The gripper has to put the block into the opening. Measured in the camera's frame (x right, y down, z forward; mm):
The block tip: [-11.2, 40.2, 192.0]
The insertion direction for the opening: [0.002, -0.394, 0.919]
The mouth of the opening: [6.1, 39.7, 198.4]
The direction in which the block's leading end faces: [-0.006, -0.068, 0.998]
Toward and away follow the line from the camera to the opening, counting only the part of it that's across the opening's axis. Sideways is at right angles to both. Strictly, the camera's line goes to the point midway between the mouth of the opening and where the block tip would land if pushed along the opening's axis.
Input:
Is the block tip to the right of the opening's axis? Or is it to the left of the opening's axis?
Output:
left
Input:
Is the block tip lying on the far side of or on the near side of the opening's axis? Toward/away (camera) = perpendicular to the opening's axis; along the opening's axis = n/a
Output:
near side
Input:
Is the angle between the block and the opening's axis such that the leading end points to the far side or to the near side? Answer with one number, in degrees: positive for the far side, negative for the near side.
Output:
+19
